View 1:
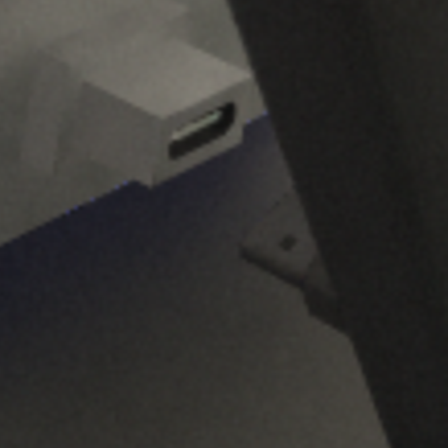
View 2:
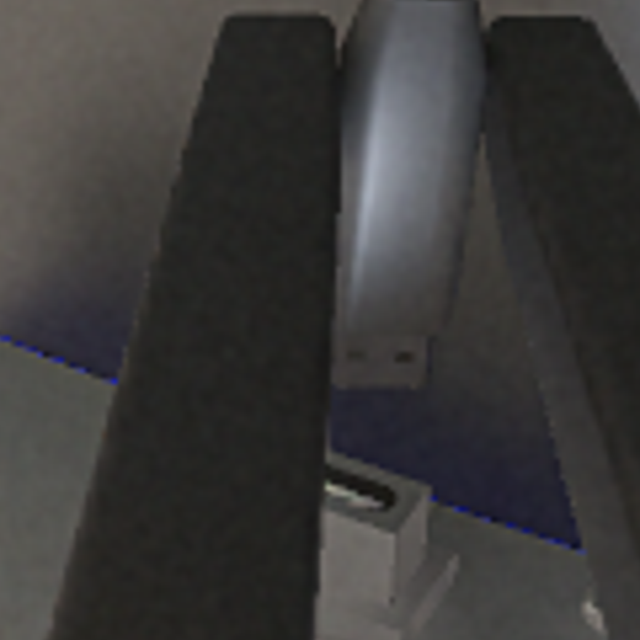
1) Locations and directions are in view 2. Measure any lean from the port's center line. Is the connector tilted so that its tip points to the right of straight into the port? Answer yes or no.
no
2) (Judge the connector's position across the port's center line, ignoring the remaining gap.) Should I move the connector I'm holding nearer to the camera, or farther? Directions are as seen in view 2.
I should move it nearer.
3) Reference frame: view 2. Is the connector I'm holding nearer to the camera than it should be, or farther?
It's farther than it should be.
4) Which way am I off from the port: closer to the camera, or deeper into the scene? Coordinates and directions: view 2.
Deeper into the scene.
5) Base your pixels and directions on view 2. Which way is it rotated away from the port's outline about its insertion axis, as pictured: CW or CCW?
CCW
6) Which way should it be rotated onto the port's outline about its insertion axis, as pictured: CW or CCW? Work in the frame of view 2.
CW
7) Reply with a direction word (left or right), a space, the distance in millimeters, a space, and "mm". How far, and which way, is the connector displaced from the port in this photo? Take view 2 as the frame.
right 2 mm
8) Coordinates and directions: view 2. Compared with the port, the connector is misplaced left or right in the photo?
Right
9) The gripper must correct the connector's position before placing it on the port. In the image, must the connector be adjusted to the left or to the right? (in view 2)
To the left
